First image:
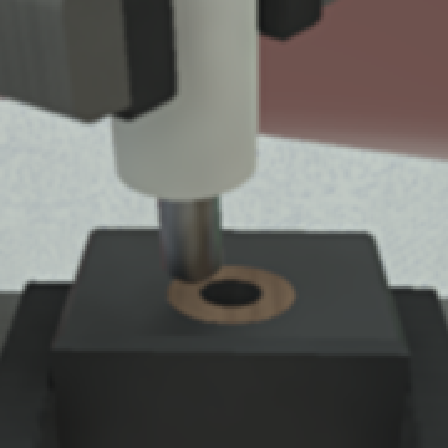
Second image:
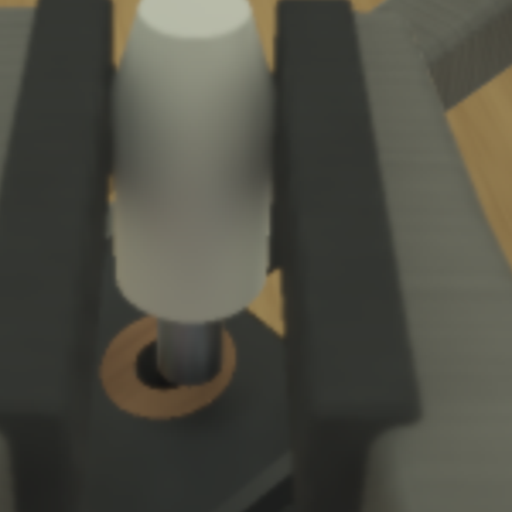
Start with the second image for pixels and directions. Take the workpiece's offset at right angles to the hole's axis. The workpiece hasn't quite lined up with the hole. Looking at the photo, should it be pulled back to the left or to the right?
It should be pulled back to the left.
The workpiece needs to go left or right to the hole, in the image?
Left
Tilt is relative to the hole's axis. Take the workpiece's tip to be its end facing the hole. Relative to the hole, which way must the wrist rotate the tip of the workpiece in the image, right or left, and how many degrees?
Right, 9 degrees
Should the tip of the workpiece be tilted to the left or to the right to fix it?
The tip should be tilted to the right.
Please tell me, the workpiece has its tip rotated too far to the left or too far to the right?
Too far to the left.
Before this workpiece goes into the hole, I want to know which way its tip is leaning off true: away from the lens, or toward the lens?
Toward the lens
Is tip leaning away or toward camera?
toward
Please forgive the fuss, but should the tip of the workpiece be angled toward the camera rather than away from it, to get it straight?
No
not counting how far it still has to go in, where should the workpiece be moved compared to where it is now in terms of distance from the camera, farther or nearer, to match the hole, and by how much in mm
farther, 3.1 mm
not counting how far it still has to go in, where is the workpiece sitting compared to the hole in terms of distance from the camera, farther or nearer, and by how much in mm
nearer, 3.1 mm
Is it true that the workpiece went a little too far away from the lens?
No
